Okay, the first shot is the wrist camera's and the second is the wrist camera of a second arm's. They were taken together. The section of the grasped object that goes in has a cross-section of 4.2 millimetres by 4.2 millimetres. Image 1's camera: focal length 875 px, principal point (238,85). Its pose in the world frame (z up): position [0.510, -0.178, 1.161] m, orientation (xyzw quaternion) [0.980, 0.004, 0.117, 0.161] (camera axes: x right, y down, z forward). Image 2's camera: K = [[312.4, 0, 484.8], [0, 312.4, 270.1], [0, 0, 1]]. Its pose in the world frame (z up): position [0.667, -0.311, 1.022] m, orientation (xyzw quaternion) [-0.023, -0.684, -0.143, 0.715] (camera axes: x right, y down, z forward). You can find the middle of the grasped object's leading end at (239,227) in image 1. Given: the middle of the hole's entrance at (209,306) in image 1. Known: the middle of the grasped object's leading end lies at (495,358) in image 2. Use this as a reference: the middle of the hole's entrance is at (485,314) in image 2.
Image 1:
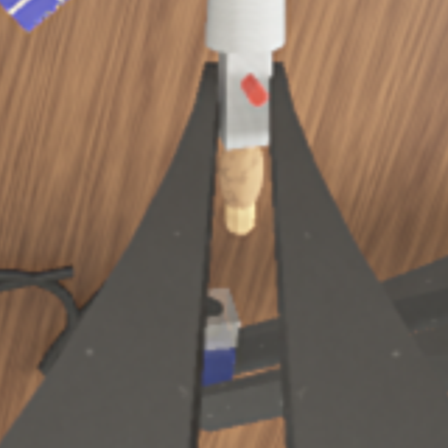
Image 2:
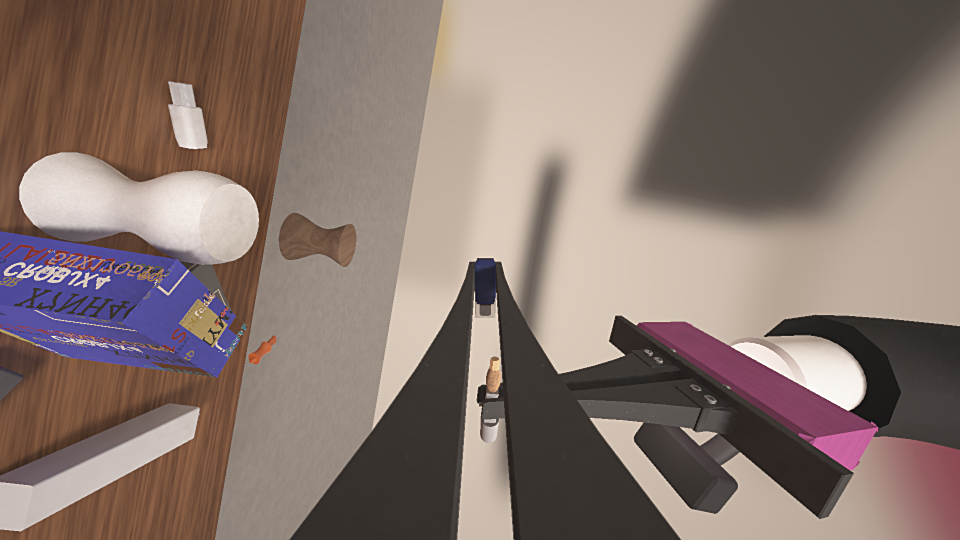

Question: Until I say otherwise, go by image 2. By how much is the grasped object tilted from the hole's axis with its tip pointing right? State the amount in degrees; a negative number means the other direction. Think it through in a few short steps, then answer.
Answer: Tip at (495,358)
30 mm back along its center line: (490,414)
If it were straight, that would be at (494,416)
The difference has a component of 4.5 px left
At about 2.13 px/mm, that's 4.5 / 2.13 = 2.1 mm
Its tail end leans asin(2.1 / 30) = 4° that way, so its tip points right
Final answer: 4

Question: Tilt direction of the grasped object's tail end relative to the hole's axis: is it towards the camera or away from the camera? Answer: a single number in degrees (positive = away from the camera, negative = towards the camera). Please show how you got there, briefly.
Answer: Tip at (495,358)
30 mm back along its center line: (490,414)
If it were straight, that would be at (494,416)
The difference has a component of 1.9 px away from the camera
At about 1.47 px/mm, that's 1.9 / 1.47 = 1.3 mm
Its tail end leans asin(1.3 / 30) = 2° that way, so its tip points towards the camera
Final answer: 2

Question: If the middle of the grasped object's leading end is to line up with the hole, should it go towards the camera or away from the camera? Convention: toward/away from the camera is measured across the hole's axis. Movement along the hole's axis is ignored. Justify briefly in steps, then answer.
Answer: Image 2: tip at (495,358), hole at (485,314)
Image 1: tip at (239,227), hole at (209,306)
Let g be the gap along the axis, d the offset away from image 2's camera, and s the offset to the right in image 2
s ≈ 4.4 mm
In image 2 it looks 19.6 mm out along the axis: 0.93 g - 0.37 d + 0.01 s = 19.6
In image 1 it looks 3.6 mm across the axis (right is positive): -0.96 d + 0.29 s = 3.6
Solving: g = 20.1 mm, d = -2.4 mm
Final answer: Away
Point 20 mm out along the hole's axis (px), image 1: (217,212)
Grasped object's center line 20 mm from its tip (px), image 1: (242,114)
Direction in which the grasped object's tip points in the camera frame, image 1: [-0.02, 0.91, 0.42]
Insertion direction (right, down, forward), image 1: [-0.08, 0.88, 0.47]
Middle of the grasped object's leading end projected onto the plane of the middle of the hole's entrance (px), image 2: (495,316)
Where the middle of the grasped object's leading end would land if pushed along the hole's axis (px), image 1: (229,323)

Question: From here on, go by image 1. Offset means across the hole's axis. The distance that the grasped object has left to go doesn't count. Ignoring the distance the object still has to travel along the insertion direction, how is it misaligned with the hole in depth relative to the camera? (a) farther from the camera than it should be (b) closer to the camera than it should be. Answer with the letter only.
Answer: b

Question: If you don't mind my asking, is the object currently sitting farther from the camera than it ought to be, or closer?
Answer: closer

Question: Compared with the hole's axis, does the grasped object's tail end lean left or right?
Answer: Left

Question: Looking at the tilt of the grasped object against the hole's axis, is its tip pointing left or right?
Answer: Right
